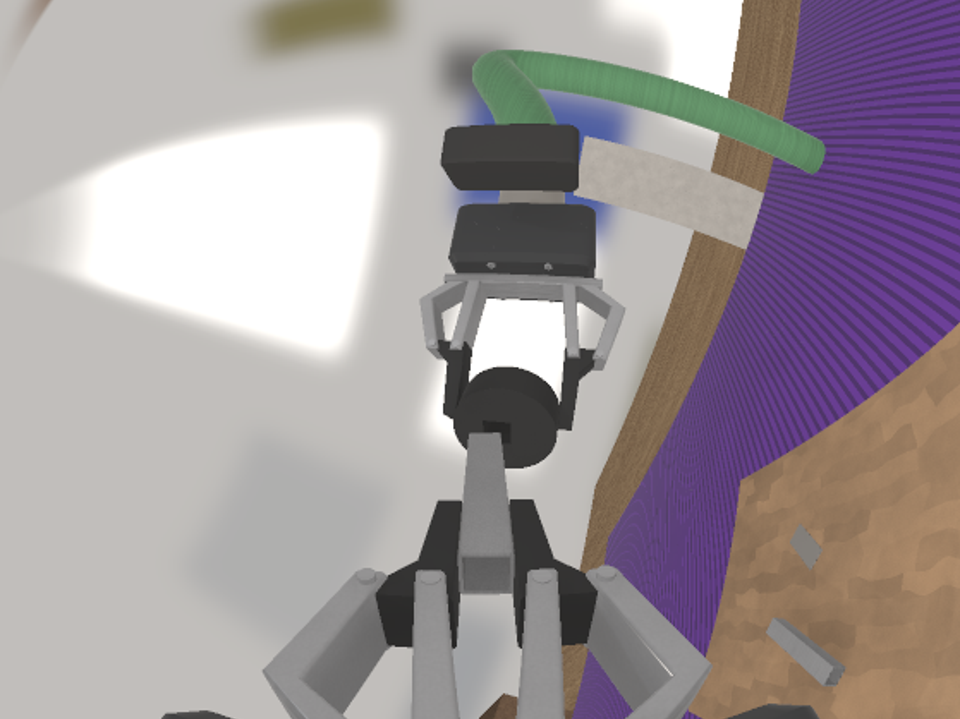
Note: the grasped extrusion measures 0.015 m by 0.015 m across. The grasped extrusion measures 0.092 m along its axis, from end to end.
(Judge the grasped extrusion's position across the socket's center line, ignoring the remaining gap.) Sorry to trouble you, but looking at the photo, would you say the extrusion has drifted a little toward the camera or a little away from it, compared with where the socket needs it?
toward

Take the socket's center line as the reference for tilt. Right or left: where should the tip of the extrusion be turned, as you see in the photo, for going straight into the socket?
right

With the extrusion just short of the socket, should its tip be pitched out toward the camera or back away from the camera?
Out toward the camera

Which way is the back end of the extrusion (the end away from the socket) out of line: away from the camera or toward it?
Toward it

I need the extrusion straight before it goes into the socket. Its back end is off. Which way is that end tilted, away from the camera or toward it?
Toward the camera.

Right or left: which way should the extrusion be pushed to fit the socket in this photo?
It should be pushed to the right.

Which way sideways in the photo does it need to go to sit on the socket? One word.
right

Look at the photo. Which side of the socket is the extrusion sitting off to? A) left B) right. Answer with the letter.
A
